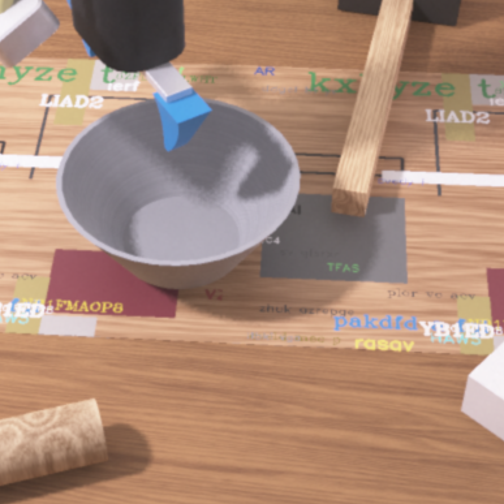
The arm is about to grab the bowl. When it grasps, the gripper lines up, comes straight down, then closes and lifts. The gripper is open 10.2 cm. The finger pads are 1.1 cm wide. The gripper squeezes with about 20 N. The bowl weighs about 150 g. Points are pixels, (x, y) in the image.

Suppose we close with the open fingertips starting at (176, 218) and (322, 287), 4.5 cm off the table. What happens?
It swings in the fingers, since they grip too far from its center of mass.
